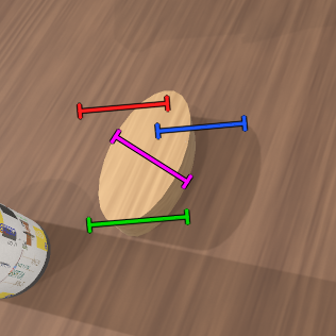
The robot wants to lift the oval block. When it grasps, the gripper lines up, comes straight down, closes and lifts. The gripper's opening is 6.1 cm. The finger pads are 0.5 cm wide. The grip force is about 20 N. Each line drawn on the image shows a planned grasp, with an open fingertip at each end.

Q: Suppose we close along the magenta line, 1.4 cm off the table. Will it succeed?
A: Yes.
